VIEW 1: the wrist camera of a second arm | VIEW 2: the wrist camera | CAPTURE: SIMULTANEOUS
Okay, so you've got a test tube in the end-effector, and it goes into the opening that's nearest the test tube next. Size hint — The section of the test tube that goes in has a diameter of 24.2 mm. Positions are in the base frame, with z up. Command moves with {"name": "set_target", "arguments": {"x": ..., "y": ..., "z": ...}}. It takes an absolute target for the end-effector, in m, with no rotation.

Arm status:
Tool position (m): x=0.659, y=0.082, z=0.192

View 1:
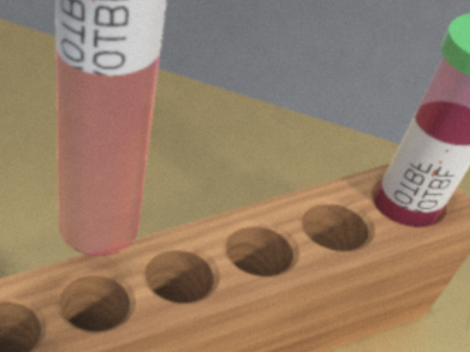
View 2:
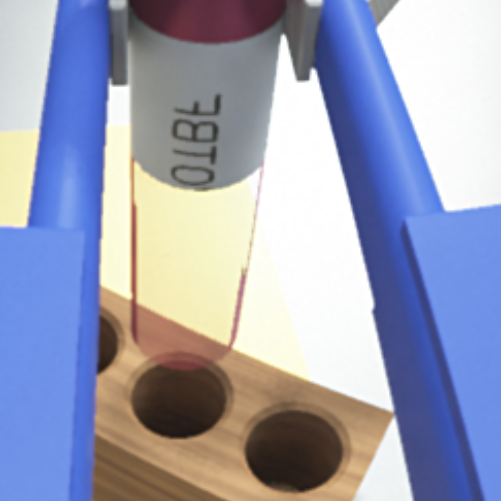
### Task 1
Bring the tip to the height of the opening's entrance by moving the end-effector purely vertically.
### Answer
{"name": "set_target", "arguments": {"x": 0.659, "y": 0.082, "z": 0.156}}
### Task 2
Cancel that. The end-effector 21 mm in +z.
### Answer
{"name": "set_target", "arguments": {"x": 0.659, "y": 0.082, "z": 0.213}}
